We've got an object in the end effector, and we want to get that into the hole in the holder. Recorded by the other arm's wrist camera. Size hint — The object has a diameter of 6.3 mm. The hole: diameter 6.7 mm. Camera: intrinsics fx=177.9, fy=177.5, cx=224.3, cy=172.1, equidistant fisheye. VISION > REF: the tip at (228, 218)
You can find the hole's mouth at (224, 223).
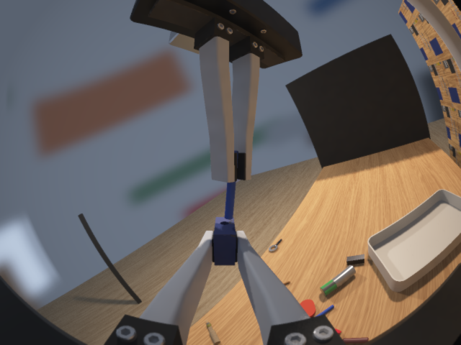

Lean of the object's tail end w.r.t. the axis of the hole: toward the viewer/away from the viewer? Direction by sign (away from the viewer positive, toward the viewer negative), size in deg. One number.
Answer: 1
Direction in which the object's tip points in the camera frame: [-0.07, 0.99, 0.09]
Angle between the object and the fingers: 4 degrees
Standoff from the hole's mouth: 4 mm
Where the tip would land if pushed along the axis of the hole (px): (228, 222)
